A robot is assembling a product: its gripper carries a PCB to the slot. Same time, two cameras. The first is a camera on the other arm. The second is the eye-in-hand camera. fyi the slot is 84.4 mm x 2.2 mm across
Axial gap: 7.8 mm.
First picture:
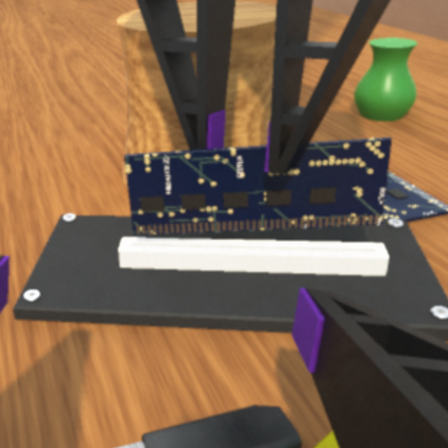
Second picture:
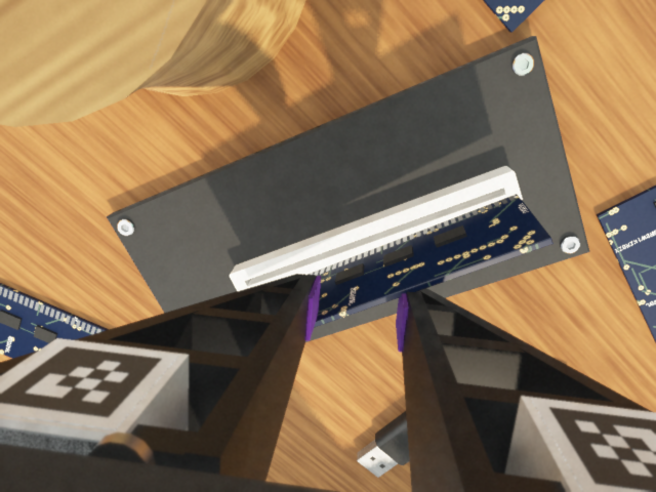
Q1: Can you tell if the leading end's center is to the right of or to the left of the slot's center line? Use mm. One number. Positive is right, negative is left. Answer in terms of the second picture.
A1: 1.6
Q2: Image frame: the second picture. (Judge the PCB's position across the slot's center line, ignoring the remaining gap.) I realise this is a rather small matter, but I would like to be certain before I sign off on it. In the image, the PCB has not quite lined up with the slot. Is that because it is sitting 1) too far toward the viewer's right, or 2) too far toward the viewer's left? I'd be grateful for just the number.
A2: 1
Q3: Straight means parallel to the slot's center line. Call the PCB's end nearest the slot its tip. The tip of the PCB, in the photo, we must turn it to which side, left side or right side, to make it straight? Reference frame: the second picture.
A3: left
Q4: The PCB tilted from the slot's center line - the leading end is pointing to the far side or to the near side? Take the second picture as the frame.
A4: Near side
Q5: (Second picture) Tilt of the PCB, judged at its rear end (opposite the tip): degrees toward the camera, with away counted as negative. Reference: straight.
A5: -2°
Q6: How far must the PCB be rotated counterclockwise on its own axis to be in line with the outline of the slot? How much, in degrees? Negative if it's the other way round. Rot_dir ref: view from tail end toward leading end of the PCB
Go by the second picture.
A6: -3
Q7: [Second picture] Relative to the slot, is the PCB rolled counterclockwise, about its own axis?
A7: Yes
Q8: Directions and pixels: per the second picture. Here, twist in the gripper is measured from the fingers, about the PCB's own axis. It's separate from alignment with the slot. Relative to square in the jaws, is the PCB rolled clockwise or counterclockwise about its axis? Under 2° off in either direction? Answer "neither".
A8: Counterclockwise
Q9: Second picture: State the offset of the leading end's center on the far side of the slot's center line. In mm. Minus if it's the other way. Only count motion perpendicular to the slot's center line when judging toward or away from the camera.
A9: 0.3
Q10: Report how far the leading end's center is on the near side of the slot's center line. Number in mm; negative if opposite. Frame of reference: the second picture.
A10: -0.3
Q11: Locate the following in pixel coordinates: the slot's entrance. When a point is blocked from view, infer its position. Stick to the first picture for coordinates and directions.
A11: x=248, y=247
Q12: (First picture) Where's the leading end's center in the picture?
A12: x=253, y=229
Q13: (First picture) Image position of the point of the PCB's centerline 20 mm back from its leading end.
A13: x=253, y=176
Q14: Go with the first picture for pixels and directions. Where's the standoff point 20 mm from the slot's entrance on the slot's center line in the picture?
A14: x=250, y=196
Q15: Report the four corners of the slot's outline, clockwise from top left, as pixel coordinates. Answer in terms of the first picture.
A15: x=134, y=242, x=369, y=248, x=370, y=251, x=133, y=246
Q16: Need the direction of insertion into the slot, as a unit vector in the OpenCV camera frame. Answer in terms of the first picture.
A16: [0.07, 0.87, 0.49]
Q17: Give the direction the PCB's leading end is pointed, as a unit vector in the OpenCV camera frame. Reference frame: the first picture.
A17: [0.12, 0.86, 0.49]
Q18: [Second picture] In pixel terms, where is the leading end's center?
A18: x=373, y=251
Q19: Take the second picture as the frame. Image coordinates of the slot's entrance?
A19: x=367, y=240
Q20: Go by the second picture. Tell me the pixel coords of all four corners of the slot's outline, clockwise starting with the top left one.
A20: x=247, y=279, x=499, y=189, x=501, y=196, x=251, y=285
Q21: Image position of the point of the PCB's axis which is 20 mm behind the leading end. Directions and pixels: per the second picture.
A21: x=370, y=283
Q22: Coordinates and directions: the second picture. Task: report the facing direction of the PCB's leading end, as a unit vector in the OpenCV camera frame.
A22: [0.11, -0.40, 0.91]
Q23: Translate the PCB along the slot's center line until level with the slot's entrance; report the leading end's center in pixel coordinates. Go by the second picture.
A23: x=372, y=241
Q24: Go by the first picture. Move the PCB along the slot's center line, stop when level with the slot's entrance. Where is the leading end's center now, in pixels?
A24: x=252, y=248
